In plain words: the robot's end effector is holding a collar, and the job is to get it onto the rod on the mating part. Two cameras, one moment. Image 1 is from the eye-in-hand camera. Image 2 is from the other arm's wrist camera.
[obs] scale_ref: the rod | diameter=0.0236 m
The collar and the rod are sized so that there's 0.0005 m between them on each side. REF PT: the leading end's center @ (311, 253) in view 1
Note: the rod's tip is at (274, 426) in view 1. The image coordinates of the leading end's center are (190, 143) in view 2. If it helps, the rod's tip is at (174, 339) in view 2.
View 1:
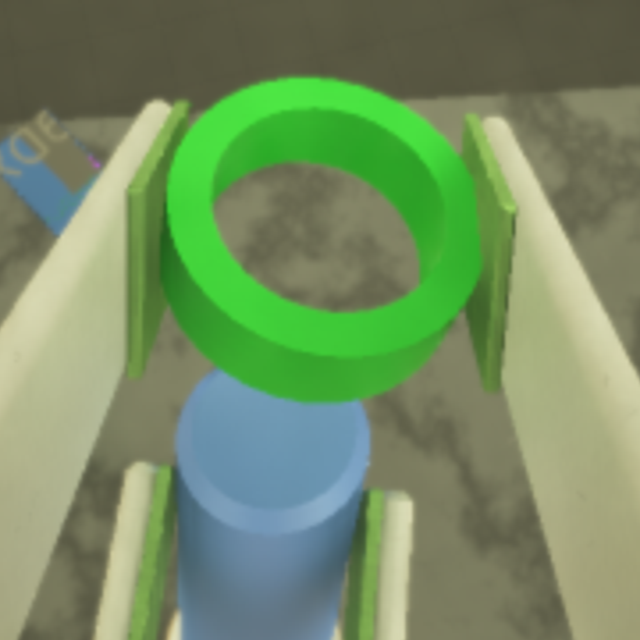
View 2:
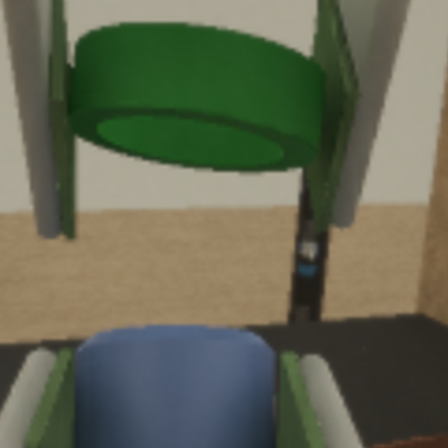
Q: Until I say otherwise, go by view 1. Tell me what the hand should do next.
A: Swing the collar's back end 8° to the left and 8° further from the camera, pivoting on its leading end. Move the collar 2 mm to the left and 5 mm nearer to the camera. Then slide it straight on.
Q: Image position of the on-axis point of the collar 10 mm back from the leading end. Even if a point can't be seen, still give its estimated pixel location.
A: (331, 201)
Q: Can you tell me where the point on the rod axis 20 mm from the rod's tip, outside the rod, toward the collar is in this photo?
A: (284, 323)
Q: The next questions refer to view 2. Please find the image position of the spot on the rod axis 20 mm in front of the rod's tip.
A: (173, 179)
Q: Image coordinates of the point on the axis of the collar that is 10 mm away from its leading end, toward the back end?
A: (200, 68)
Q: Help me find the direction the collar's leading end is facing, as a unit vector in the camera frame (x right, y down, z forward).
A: [-0.13, 0.99, -0.11]
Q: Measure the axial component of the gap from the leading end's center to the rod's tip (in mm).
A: 26 mm
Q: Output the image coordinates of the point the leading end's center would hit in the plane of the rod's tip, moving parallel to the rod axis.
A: (191, 344)
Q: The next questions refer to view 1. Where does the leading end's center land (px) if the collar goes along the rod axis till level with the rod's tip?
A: (296, 393)
